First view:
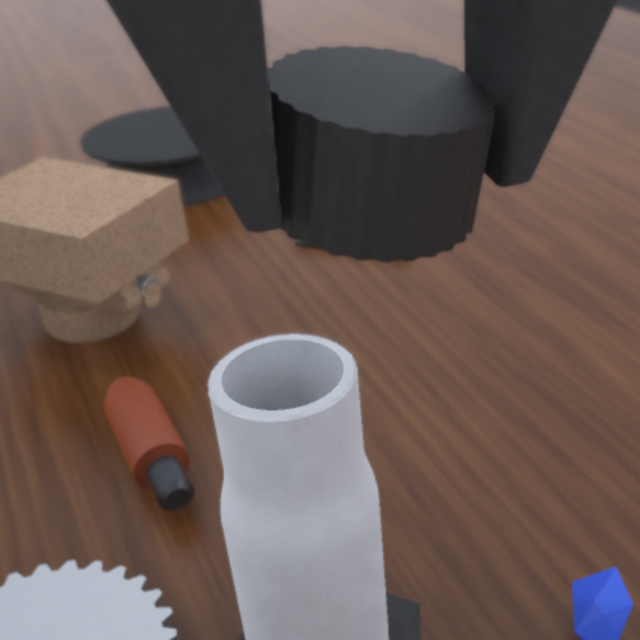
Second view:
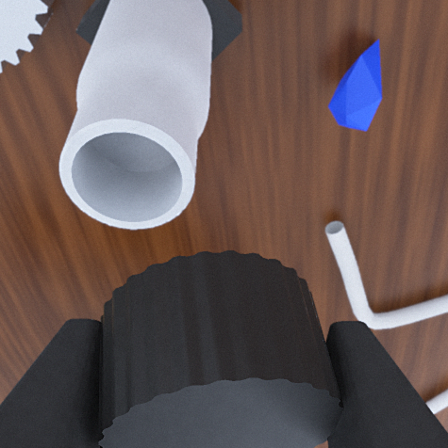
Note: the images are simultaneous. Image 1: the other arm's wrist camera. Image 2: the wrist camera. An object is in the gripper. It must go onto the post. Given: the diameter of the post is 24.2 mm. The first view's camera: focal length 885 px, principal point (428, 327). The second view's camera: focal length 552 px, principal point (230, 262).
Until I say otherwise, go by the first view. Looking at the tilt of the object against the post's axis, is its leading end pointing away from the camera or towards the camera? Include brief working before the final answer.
Leading end at (369, 205)
10 mm back along its center line: (376, 142)
If it were straight, that would be at (365, 140)
The difference has a component of 1.9 px towards the camera
At about 2.6 px/mm, that's 1.9 / 2.6 = 0.7 mm
Its tail end leans asin(0.7 / 10) = 4° that way, so its leading end points away from the camera
=> away
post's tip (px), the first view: (283, 372)
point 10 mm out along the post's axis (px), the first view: (276, 321)
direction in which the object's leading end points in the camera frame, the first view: [-0.14, 0.81, 0.58]
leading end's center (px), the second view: (208, 319)
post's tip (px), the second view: (127, 180)
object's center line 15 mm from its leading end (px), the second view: (221, 413)
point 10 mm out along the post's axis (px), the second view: (119, 215)
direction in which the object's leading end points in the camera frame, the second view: [-0.13, -0.77, 0.62]
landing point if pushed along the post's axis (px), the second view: (211, 200)
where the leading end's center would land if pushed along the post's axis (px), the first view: (379, 365)
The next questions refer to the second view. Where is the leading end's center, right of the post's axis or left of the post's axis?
right
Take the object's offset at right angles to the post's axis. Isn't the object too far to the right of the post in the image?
Yes
